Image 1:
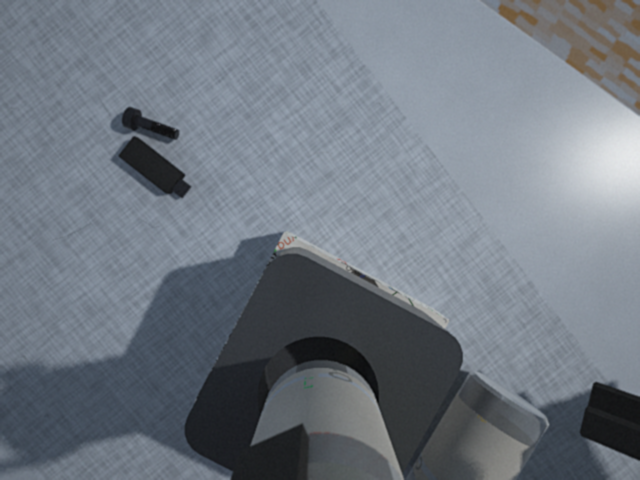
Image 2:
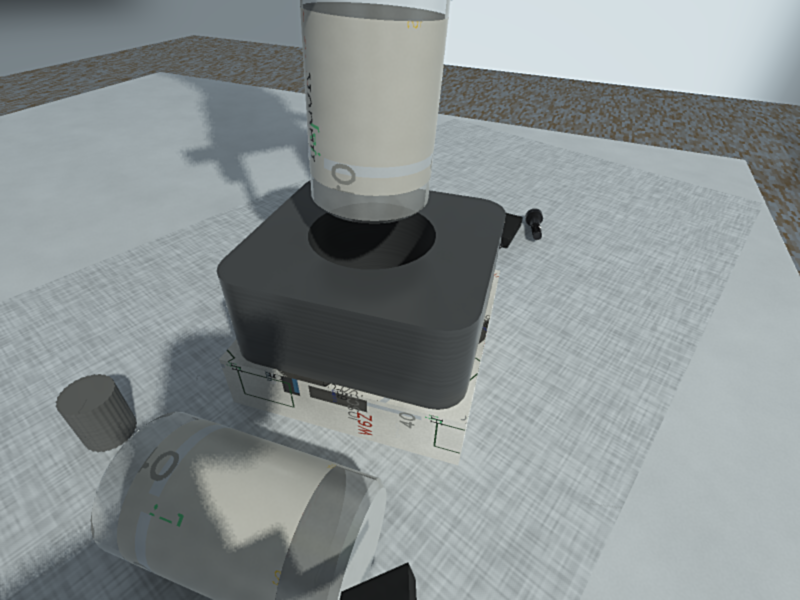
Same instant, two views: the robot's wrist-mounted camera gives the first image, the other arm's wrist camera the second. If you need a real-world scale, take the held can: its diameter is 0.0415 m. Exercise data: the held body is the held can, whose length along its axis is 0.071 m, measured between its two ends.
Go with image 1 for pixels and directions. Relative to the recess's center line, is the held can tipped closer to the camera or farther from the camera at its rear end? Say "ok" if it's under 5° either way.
ok
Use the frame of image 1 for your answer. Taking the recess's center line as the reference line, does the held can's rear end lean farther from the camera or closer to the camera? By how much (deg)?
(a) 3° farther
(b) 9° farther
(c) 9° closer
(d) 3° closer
d
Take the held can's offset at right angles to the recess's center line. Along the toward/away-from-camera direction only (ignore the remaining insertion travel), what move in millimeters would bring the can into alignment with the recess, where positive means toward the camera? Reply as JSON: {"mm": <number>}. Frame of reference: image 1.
{"mm": 0.6}
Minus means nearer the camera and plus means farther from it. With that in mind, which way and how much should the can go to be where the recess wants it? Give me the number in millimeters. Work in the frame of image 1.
-0.6 mm
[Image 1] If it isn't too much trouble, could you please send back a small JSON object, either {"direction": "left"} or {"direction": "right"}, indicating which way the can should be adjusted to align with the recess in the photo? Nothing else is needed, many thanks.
{"direction": "left"}
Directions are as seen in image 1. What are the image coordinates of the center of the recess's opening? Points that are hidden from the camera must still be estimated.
x=318, y=396
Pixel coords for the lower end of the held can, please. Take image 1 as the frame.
x=321, y=415
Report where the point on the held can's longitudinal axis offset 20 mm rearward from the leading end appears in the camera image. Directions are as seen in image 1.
x=321, y=442
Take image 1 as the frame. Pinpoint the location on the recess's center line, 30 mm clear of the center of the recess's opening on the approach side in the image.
x=319, y=436
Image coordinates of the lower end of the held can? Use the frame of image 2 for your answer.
x=370, y=198
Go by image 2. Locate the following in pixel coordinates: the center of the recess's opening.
x=372, y=232
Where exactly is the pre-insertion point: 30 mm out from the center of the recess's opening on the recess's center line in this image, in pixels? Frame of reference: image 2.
x=370, y=155
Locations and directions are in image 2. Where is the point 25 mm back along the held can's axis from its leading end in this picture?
x=372, y=127
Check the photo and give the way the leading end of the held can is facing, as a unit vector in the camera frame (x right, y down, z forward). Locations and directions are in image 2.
[-0.07, 0.79, 0.61]
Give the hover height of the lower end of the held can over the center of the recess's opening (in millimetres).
14.7
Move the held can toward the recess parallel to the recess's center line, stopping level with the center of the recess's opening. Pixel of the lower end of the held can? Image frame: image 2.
x=371, y=233
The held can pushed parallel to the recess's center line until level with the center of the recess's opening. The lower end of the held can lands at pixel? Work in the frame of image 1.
x=320, y=397
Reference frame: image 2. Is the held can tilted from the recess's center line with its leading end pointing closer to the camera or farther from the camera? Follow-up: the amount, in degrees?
1° closer
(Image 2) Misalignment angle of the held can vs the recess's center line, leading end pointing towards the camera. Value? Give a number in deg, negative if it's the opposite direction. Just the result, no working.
1
